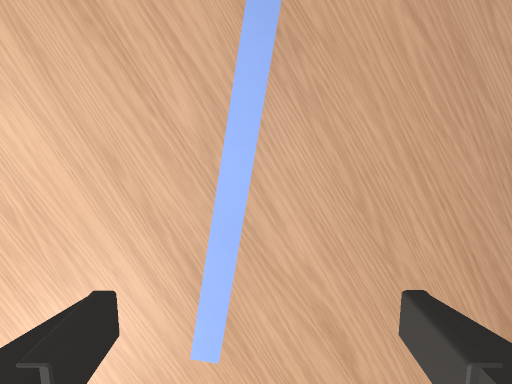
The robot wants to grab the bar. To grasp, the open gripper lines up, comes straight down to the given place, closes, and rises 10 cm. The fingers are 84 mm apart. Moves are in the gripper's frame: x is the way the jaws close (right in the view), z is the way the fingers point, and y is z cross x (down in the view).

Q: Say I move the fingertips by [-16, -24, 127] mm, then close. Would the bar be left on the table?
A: No.
